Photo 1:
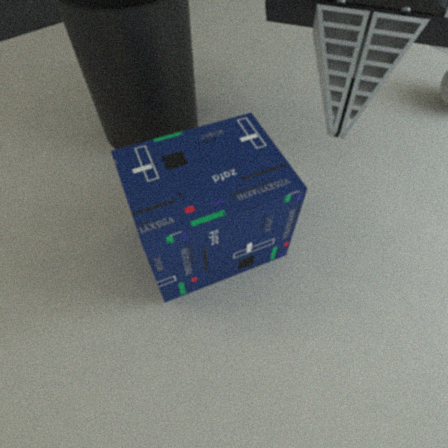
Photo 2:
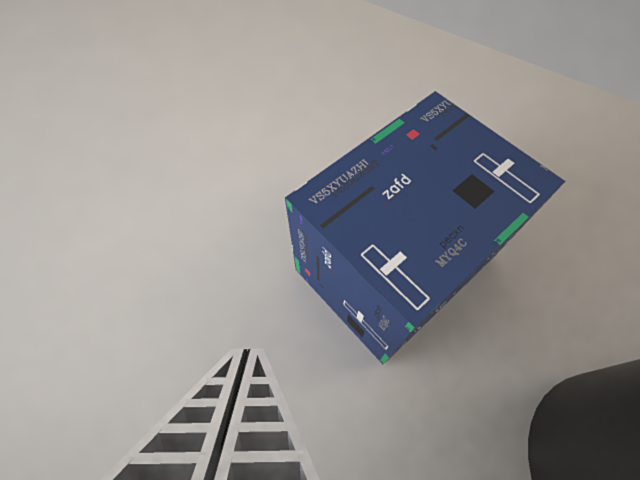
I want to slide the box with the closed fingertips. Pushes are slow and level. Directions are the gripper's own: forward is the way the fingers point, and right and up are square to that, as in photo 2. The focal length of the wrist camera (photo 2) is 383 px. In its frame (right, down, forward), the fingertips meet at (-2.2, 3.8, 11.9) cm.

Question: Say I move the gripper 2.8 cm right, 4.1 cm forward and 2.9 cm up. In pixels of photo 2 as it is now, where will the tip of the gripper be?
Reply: (334, 221)

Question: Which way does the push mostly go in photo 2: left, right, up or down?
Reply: up

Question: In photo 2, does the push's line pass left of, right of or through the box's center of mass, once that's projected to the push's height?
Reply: Left of it

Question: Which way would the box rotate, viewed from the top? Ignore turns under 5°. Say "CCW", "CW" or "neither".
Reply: CW

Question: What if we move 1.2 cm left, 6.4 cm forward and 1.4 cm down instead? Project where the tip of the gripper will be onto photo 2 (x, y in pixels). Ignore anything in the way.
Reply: (246, 287)
